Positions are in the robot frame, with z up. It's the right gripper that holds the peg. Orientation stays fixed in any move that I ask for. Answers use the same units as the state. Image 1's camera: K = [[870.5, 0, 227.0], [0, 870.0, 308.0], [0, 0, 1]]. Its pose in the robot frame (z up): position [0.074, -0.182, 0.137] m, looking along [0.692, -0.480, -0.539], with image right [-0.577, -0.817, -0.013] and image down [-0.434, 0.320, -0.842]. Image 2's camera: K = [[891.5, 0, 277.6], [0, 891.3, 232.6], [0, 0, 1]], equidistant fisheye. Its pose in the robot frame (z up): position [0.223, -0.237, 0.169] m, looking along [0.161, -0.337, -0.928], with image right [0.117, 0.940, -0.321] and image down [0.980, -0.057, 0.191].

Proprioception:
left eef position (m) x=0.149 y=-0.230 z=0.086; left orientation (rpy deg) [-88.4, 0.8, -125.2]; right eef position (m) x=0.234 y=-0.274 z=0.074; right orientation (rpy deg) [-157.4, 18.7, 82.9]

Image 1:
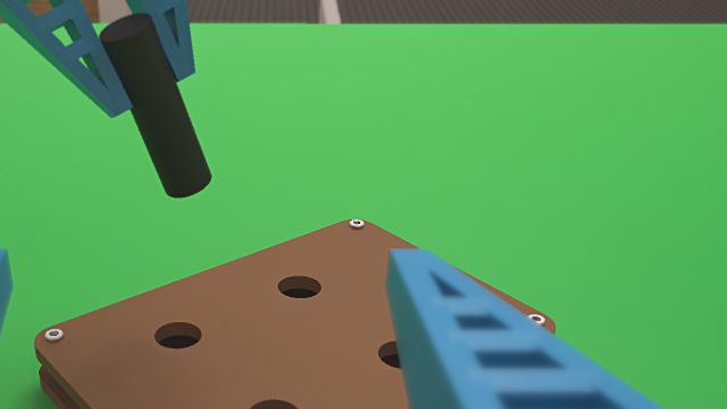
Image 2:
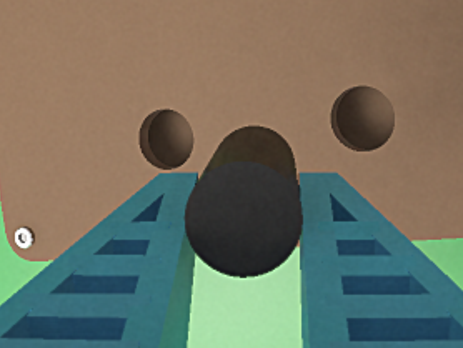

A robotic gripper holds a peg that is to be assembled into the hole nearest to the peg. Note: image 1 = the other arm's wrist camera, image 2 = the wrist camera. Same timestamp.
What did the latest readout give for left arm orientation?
[-88.4, 0.8, -125.2]
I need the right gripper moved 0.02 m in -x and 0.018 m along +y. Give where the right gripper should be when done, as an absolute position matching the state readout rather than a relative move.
x=0.214 y=-0.256 z=0.074
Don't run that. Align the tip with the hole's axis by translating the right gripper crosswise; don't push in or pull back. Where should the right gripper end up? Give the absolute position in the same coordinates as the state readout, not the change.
x=0.231 y=-0.267 z=0.074
